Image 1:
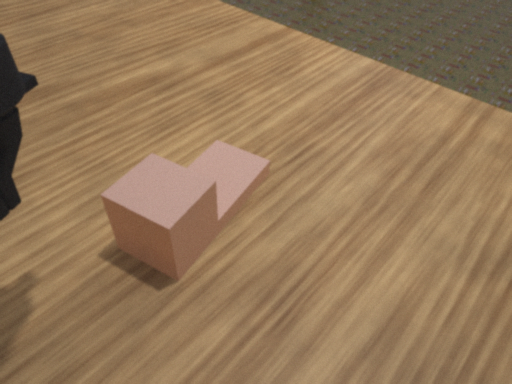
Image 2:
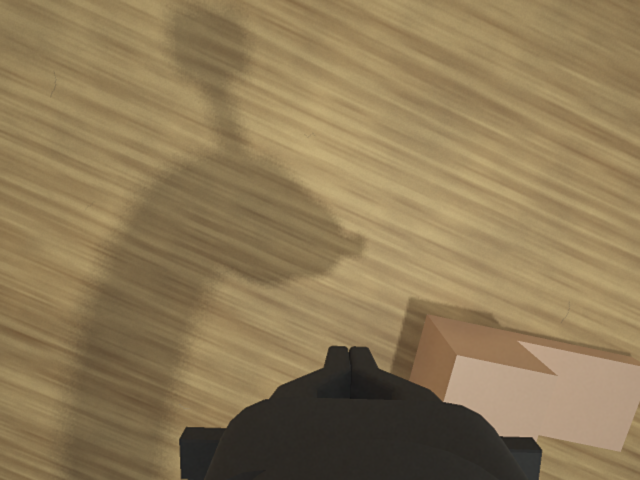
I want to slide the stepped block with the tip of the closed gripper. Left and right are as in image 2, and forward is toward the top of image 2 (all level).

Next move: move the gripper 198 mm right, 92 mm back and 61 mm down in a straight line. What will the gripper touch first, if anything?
Nothing
